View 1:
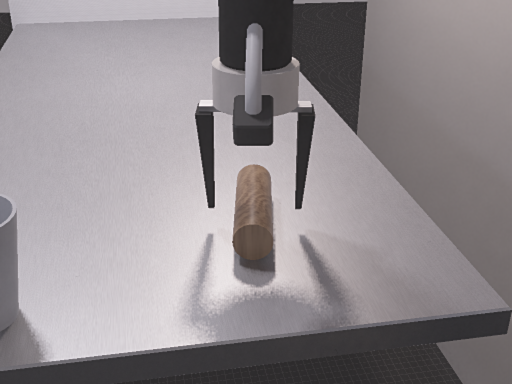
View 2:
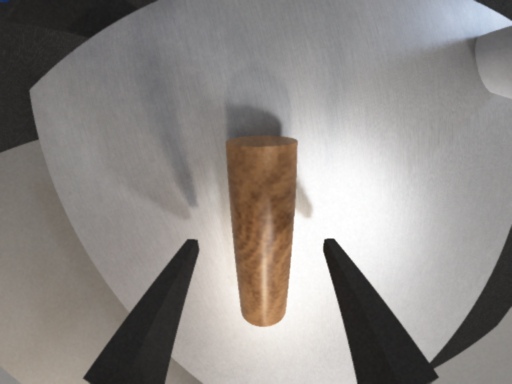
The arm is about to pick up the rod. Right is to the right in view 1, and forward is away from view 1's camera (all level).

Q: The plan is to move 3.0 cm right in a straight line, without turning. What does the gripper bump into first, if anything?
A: The rod
